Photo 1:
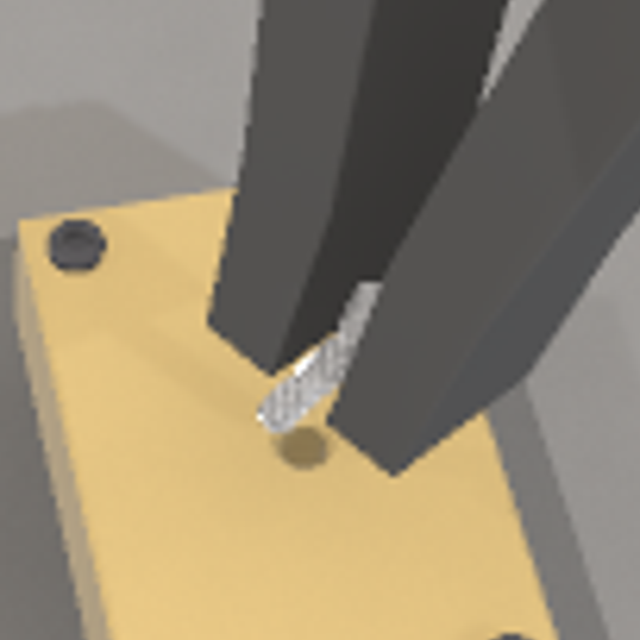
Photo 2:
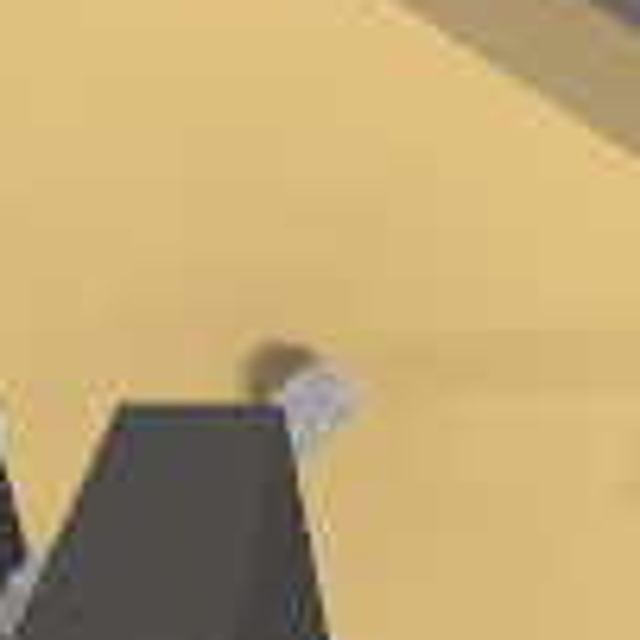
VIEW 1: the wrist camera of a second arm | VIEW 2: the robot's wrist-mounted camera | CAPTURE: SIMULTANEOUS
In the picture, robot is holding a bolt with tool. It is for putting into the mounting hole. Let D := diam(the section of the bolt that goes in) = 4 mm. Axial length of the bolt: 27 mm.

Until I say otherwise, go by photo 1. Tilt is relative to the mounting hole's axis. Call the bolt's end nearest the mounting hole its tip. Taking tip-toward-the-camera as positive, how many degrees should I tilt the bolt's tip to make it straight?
5 degrees
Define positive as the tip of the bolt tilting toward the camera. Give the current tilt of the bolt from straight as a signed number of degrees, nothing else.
-5
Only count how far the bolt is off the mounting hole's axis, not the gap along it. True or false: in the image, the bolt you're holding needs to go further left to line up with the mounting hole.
False
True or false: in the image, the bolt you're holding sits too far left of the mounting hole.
True
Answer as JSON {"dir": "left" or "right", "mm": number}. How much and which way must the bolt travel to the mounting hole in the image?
{"dir": "right", "mm": 3.3}
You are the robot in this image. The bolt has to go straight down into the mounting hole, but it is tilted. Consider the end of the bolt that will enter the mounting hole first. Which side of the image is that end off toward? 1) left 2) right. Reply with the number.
1
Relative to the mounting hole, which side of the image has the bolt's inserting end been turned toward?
Left
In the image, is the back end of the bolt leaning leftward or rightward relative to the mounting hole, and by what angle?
Rightward, 19°
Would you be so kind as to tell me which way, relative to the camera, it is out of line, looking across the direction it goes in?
Away from the camera
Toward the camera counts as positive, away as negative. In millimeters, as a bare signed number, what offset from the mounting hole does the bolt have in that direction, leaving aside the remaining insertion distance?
-0.9
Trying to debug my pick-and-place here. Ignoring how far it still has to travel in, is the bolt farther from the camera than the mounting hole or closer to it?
Farther
